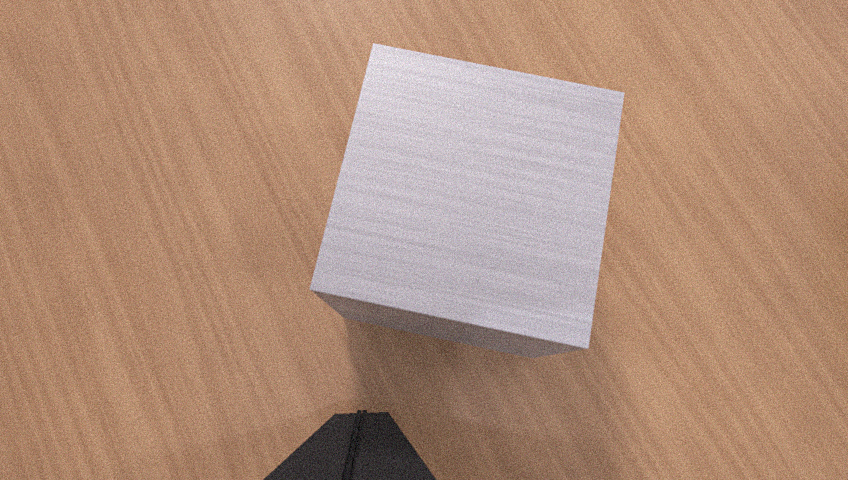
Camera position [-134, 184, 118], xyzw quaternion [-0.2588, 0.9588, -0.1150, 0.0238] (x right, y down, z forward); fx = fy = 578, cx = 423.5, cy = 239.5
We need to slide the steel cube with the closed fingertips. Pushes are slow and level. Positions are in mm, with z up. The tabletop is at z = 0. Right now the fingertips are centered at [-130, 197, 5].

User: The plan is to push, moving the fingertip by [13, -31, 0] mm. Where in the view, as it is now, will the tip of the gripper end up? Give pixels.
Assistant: [387, 258]

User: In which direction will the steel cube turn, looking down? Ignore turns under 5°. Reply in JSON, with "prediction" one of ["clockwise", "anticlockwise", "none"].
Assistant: {"prediction": "clockwise"}
